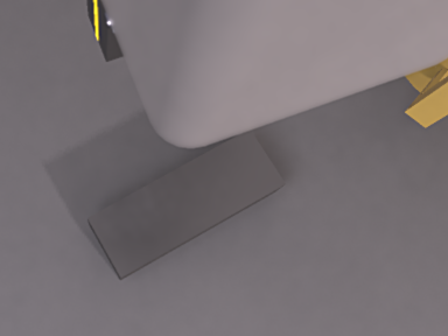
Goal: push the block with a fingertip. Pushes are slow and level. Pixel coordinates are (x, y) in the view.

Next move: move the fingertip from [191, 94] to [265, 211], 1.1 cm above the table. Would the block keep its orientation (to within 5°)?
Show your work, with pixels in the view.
In the view, it goes mostly down.
The center of mass is at [184, 204].
The push's line passes right of the center of mass.
Pushing down, right of the center of mass, turns it clockwise.
Answer: No.
